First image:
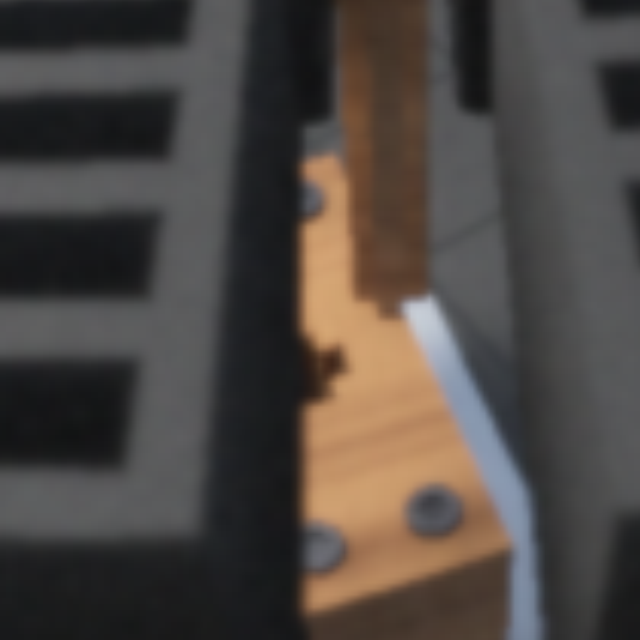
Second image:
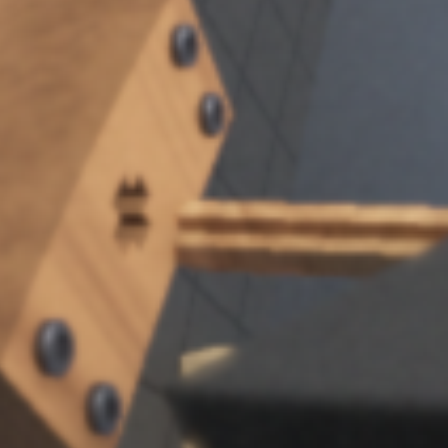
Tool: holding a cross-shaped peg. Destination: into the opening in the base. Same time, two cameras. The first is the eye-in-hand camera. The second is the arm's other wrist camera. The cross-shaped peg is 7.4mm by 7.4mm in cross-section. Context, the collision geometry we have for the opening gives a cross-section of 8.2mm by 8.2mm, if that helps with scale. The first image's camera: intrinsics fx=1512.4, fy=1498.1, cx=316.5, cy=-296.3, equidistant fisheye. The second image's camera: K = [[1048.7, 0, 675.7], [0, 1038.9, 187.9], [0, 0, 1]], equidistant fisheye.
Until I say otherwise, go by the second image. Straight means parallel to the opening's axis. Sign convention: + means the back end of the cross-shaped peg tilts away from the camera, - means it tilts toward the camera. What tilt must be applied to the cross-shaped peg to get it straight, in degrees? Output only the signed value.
-3
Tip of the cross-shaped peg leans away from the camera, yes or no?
No
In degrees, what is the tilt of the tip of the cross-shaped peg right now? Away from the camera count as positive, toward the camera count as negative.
-3°
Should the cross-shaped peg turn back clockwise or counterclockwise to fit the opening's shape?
counterclockwise
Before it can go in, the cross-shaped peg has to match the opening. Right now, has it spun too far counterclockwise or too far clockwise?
clockwise
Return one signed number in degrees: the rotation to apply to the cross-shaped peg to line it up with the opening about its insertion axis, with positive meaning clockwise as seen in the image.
-17
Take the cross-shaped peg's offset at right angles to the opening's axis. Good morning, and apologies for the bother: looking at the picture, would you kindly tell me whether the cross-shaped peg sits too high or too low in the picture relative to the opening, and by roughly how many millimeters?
Too low, by 2.0 mm
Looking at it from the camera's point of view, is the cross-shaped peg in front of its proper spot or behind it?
behind
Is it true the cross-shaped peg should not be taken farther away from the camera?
Yes
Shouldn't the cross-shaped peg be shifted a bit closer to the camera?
Yes
